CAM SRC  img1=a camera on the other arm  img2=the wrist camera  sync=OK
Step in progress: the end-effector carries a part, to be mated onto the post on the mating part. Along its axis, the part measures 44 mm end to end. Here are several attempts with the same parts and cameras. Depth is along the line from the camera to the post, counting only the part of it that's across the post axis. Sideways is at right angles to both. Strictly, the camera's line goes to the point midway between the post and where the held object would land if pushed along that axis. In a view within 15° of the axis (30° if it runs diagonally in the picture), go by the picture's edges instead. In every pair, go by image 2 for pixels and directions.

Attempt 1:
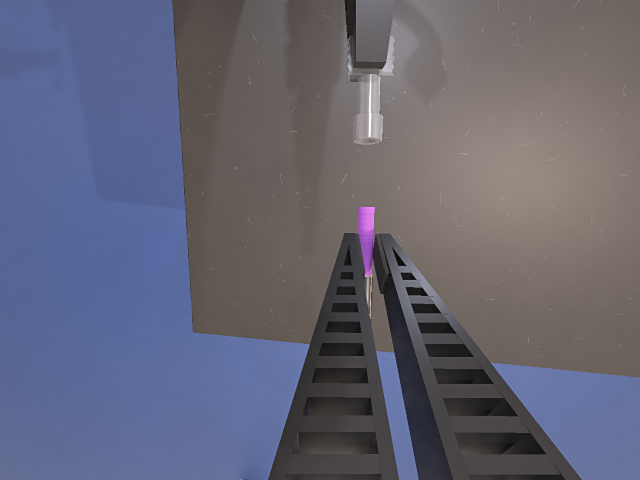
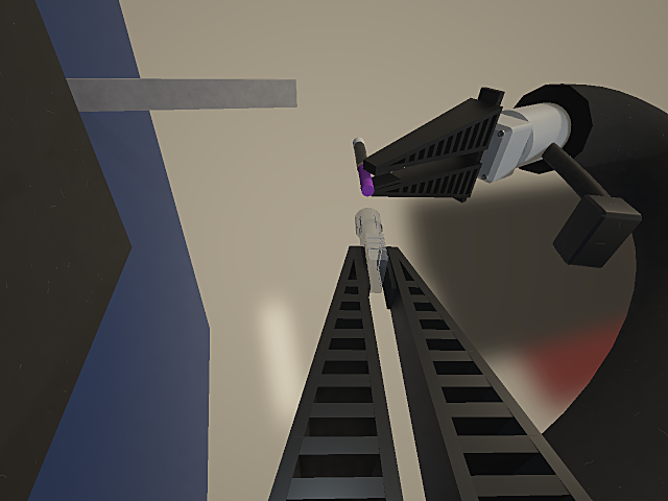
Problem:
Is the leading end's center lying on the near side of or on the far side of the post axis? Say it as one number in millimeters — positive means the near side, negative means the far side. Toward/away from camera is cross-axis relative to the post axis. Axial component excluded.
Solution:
0.8
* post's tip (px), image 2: (367, 190)

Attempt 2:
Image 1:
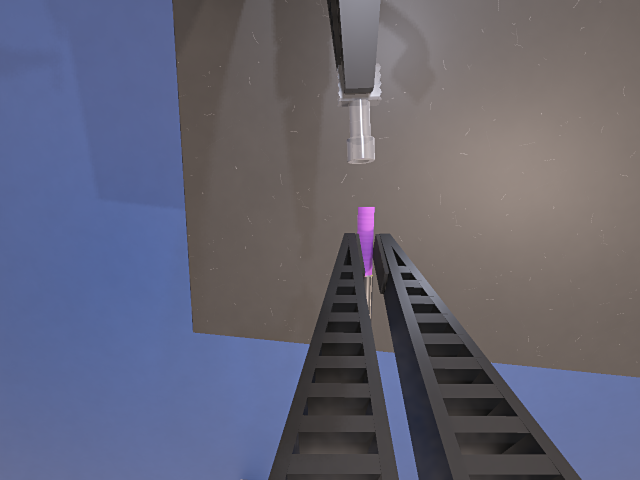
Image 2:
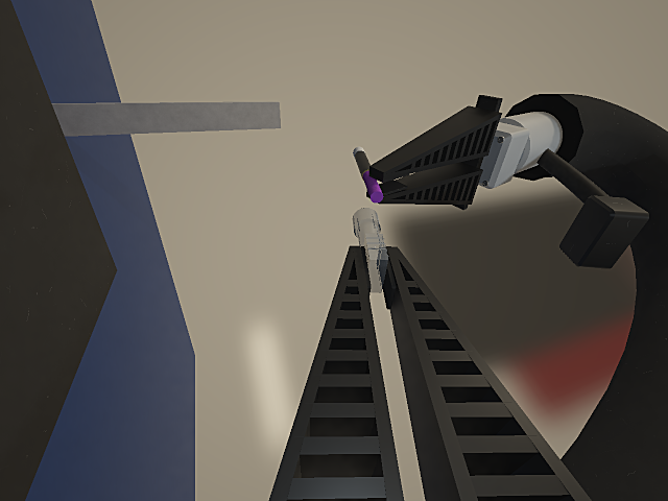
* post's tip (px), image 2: (376, 197)

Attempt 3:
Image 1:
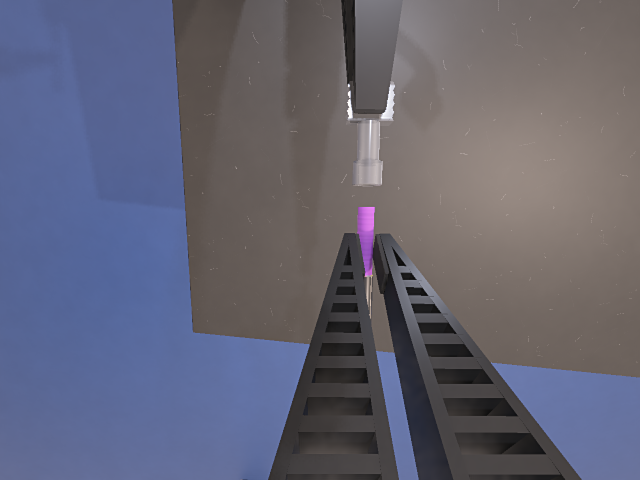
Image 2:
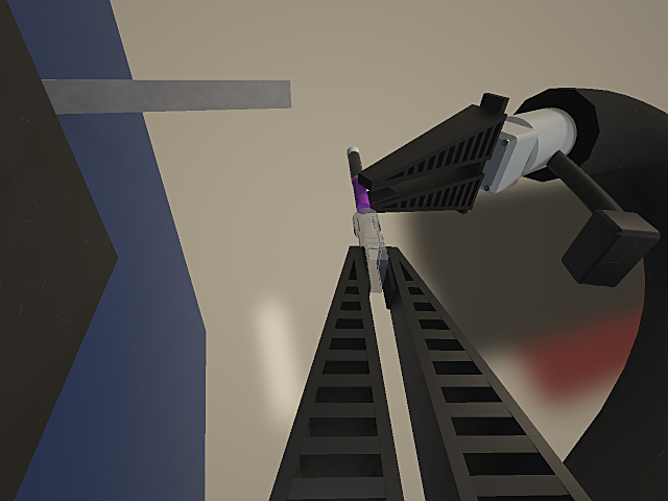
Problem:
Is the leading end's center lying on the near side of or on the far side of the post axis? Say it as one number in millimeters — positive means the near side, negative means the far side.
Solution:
0.0
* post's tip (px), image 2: (363, 208)

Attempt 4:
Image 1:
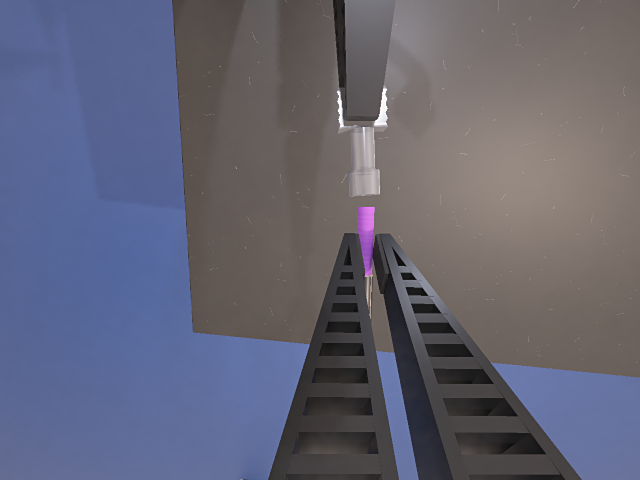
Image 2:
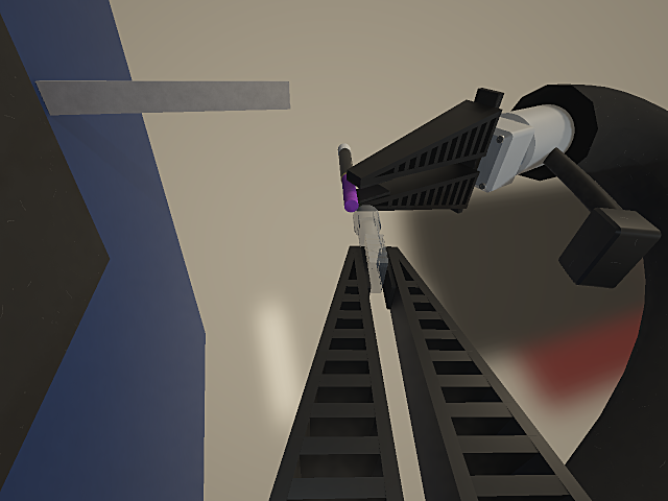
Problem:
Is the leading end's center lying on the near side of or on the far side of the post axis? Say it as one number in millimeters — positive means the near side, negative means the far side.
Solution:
-3.7
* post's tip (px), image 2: (351, 206)
